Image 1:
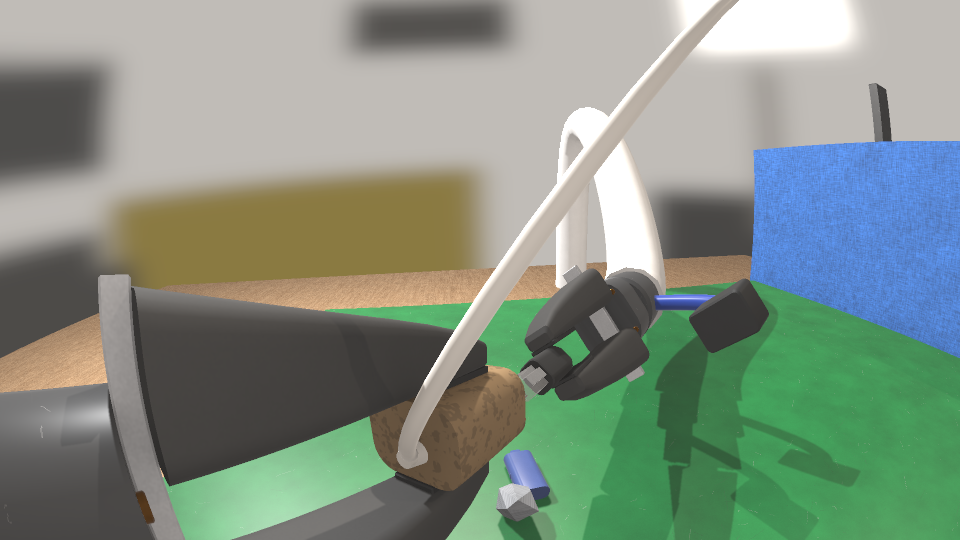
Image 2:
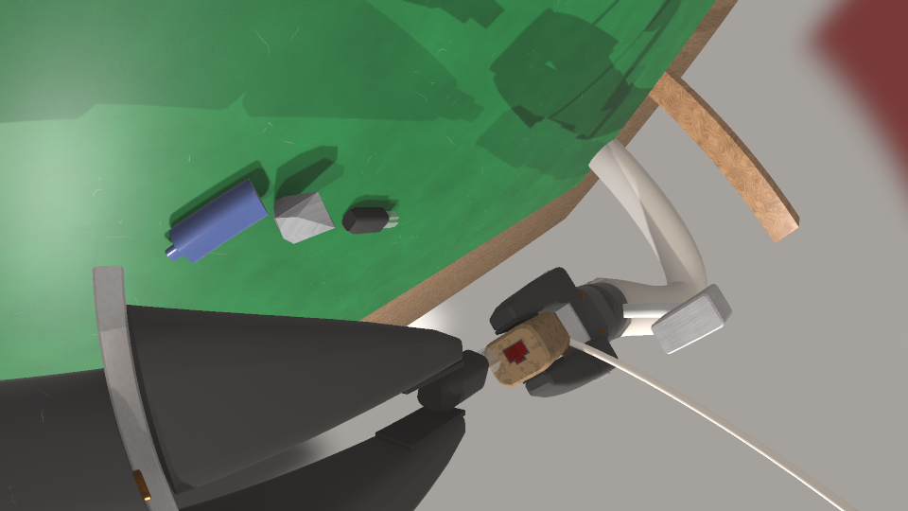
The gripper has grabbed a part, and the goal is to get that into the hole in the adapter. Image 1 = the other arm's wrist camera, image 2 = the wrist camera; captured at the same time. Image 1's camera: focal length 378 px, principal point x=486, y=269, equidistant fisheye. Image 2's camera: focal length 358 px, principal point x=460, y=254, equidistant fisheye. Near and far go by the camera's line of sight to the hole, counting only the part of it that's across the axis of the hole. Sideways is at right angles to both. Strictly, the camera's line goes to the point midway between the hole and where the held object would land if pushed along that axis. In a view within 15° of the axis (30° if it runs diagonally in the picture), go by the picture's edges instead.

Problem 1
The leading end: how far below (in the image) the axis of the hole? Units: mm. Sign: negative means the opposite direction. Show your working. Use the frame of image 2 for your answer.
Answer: Leading end at x=489, y=360, hole at x=515, y=351
Gap along the axis ≈ 26.1 mm
Pushed straight in, it lands at x=512, y=346
Its miss has a component of 4.6 px toward the top of the picture
Scale that way ≈ 1.81 px/mm
Offset = 4.6 / 1.81 = 2.5 mm
Answer: -2.5
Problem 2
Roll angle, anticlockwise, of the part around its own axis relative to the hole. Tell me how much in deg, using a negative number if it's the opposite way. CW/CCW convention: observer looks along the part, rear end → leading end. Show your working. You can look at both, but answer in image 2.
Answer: Across its leading end, its midline runs from x=481, y=356 to x=498, y=363
Matched to the hole, that would run from x=484, y=352 to x=494, y=368
So it's rolled about 42° anticlockwise
Answer: 42
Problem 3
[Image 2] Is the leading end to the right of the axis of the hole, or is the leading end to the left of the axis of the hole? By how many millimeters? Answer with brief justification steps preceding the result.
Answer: Leading end at x=489, y=360, hole at x=515, y=351
Gap along the axis ≈ 26.1 mm
Pushed straight in, it lands at x=512, y=346
Its miss has a component of 3.2 px to the left
Scale that way ≈ 1.76 px/mm
Offset = 3.2 / 1.76 = 1.8 mm
Answer: Left, 1.8 mm
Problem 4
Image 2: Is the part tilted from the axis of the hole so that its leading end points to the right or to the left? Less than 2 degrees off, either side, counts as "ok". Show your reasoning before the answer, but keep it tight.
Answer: Leading end at x=489, y=360
30 mm back along its center line: x=454, y=380
If it were straight, that would be at x=454, y=380
The difference has a component of 0.0 px to the left
At about 2.2 px/mm, that's 0.0 / 2.2 = 0.0 mm
Its rear end leans asin(0.0 / 30) = 0° that way
Answer: ok
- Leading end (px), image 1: x=522, y=388
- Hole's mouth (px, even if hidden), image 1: x=490, y=404
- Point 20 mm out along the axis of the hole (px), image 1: x=515, y=386
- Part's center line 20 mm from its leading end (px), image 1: x=540, y=374
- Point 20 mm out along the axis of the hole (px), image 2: x=498, y=362
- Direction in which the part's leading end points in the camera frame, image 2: [0.53, -0.02, 0.85]
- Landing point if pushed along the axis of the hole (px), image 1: x=490, y=411
